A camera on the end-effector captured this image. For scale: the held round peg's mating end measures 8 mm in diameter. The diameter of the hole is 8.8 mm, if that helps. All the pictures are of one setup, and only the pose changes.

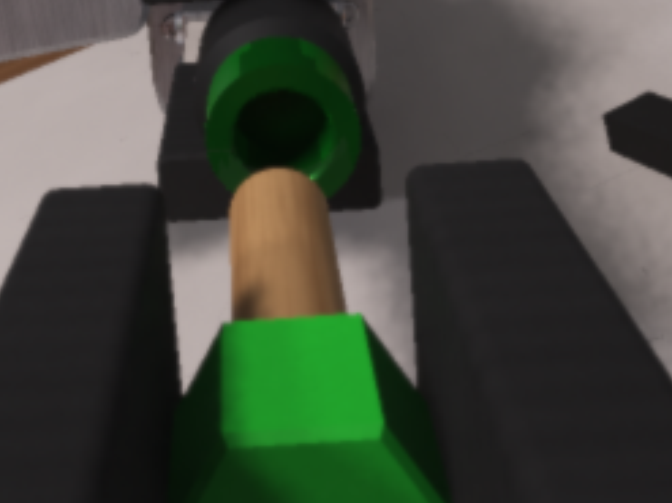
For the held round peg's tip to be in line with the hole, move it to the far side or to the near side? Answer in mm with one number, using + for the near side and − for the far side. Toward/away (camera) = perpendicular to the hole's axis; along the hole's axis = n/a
2.8

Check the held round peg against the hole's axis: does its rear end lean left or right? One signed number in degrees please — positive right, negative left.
0.5

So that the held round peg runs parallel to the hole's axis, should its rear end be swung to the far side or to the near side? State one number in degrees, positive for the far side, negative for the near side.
-2.3

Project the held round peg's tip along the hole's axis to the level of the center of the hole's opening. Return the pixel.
[275, 168]

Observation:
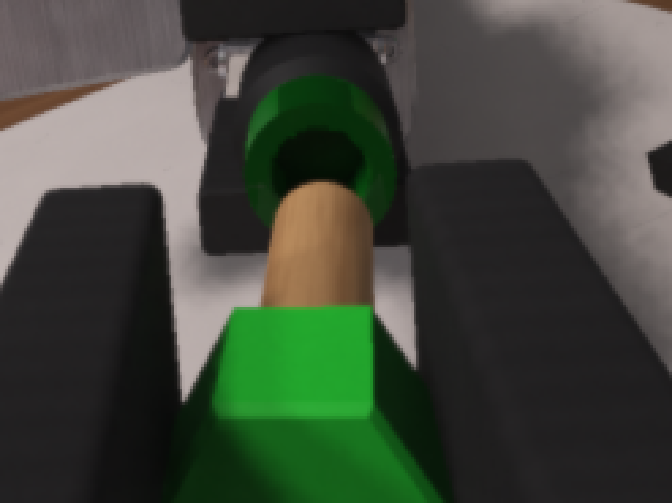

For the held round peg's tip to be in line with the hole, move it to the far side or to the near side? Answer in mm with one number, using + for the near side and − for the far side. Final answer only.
0.1

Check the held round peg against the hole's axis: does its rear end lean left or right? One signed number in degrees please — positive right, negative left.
-3.4

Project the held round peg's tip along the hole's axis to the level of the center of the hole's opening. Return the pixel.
[319, 176]

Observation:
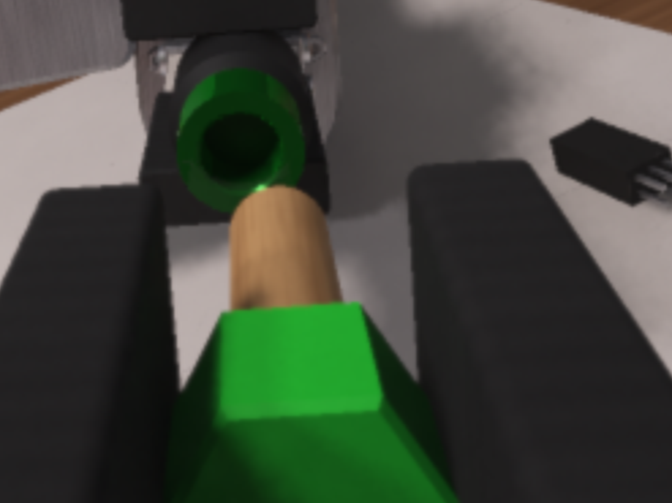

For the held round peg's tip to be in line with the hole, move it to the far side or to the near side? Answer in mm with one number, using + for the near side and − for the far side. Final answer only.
-3.8

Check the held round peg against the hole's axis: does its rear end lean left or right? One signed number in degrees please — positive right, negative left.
0.4

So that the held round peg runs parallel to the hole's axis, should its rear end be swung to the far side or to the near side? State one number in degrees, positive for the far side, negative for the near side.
0.8

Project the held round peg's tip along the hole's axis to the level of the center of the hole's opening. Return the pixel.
[268, 118]

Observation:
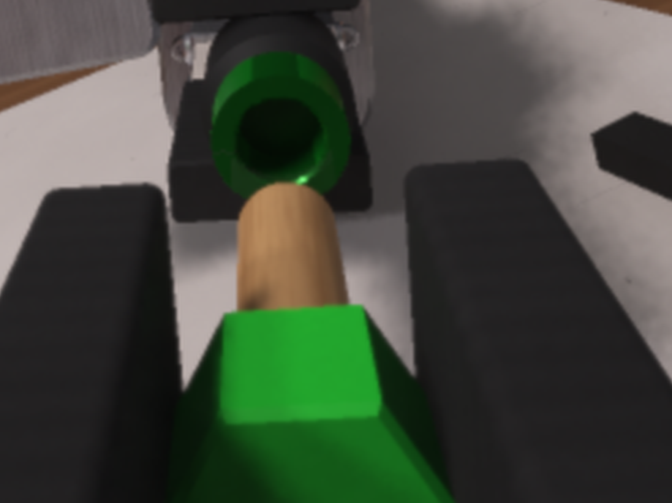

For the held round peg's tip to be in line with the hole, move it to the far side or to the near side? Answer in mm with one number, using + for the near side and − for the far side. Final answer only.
0.0

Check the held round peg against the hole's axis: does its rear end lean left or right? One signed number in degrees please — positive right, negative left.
0.0

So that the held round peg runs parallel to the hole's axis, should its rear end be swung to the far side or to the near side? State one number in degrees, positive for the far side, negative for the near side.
0.0

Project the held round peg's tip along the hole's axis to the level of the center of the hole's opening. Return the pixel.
[280, 142]

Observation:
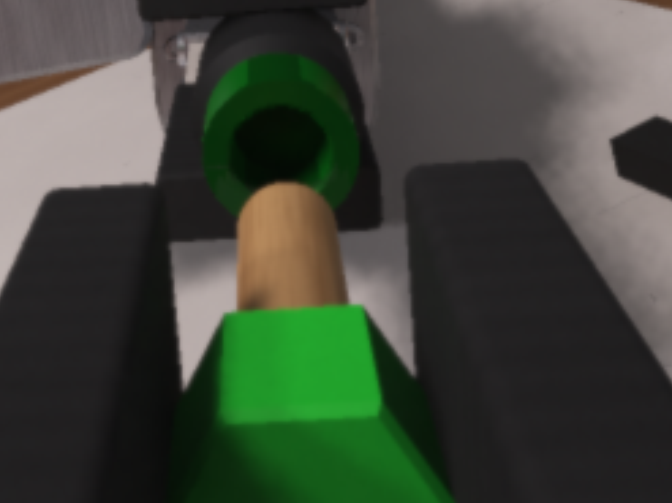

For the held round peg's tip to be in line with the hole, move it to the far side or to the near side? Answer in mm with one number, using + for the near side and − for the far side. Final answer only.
3.4

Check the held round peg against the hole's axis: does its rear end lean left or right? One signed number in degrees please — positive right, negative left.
0.0

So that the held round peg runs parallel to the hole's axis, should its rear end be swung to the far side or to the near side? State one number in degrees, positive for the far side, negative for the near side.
0.0

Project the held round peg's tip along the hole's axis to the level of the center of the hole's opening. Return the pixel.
[284, 191]

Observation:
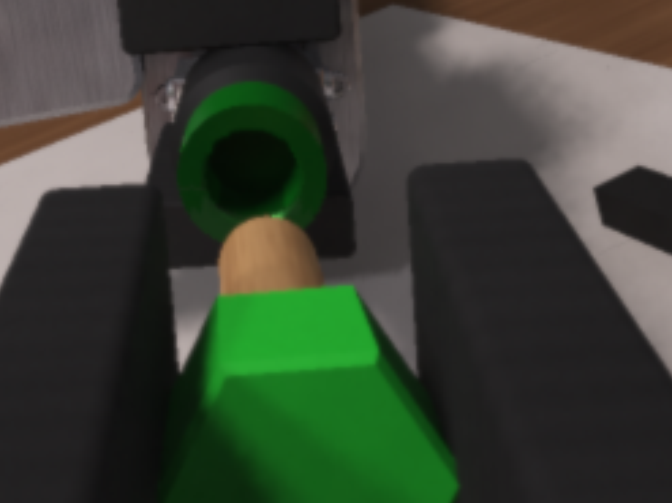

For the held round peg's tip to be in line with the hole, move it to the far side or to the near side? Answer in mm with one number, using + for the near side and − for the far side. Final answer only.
3.3

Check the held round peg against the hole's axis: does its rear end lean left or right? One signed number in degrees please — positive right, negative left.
2.7

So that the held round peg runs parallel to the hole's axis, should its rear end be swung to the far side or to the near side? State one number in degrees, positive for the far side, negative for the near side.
4.6

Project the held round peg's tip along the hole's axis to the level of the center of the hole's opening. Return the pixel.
[266, 211]

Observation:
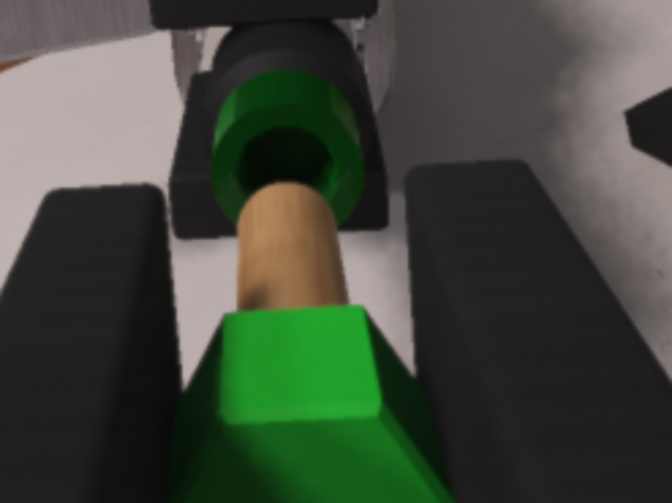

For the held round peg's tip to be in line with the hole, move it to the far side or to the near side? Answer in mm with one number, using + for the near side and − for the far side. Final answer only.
-0.1

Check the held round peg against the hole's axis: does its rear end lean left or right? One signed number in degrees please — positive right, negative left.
1.5

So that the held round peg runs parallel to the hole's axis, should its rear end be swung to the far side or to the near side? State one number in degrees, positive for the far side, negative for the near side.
3.6

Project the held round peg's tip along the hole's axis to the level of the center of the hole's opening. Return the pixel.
[286, 173]
